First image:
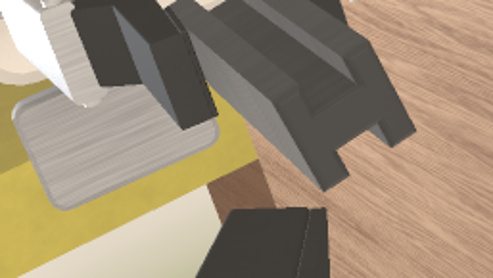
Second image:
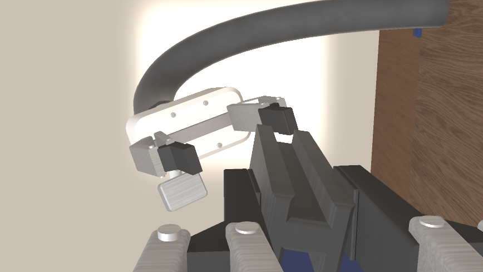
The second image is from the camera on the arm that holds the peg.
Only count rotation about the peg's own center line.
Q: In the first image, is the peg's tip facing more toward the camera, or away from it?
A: Toward
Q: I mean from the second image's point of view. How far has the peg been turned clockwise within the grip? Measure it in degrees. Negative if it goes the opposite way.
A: 9
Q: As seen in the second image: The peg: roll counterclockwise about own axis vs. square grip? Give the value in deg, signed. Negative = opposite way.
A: -9
